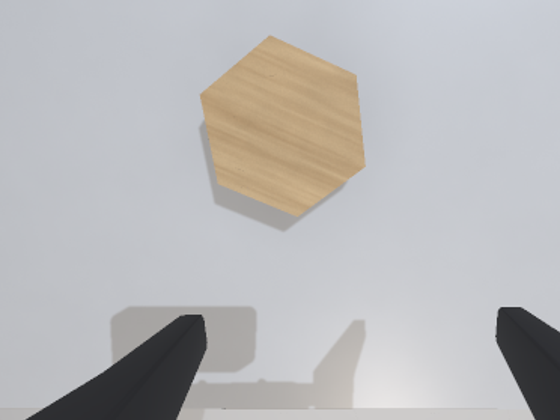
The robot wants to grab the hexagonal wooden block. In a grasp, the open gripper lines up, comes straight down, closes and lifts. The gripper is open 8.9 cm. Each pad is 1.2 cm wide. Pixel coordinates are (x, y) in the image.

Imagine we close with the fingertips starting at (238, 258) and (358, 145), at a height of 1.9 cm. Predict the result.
A finger hits the hexagonal wooden block on the way in.
